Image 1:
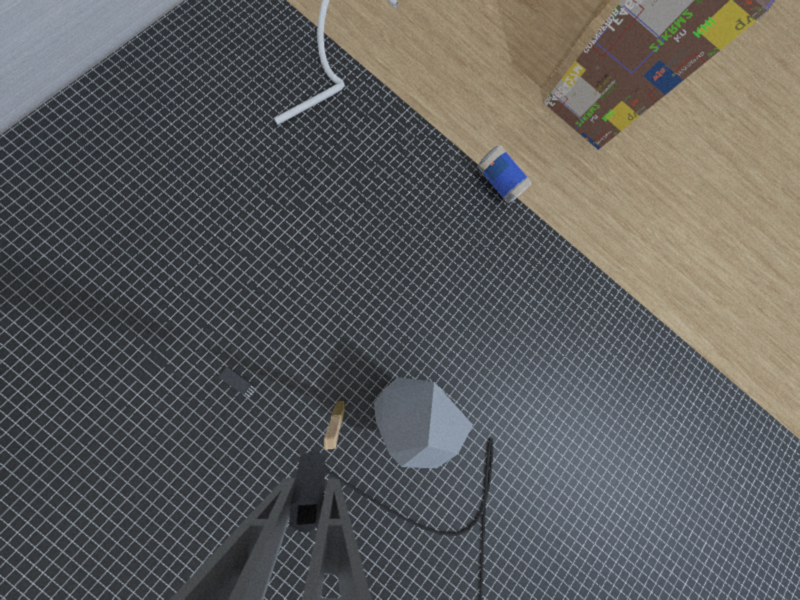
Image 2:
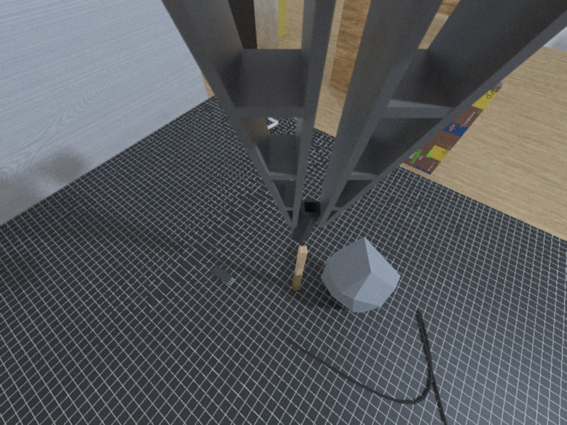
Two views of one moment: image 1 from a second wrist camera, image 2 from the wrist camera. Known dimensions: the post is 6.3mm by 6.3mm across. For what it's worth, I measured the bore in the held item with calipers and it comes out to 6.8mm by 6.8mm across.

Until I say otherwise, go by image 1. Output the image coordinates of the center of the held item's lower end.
(312, 463)
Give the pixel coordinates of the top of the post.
(329, 443)
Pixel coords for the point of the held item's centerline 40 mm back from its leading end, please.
(307, 513)
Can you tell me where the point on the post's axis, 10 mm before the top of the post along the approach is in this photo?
(328, 449)
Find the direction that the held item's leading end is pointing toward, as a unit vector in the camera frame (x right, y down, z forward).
[-0.22, 0.05, 0.97]
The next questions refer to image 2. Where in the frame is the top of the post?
(303, 249)
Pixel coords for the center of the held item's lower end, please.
(298, 234)
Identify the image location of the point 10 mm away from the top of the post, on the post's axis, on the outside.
(304, 243)
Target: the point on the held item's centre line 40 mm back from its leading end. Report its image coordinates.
(310, 207)
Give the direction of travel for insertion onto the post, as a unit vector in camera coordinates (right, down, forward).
[-0.01, 0.54, 0.84]
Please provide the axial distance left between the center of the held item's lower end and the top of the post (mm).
28 mm
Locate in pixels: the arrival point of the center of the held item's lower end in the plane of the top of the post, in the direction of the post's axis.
(296, 250)
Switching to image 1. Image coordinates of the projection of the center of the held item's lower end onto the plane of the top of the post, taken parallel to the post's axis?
(319, 445)
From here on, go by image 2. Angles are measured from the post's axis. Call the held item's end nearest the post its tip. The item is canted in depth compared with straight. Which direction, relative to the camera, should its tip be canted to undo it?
Toward the camera
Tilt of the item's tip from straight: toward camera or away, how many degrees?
Away, 4°
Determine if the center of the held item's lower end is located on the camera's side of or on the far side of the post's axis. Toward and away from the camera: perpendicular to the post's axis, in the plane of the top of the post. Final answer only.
camera's side
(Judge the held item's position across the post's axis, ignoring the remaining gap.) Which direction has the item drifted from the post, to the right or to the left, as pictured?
It has drifted to the left.
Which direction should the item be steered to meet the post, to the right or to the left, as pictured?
It should be steered to the right.
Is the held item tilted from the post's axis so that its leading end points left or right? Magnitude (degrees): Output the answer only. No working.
left, 6°
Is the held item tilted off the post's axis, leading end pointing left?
yes
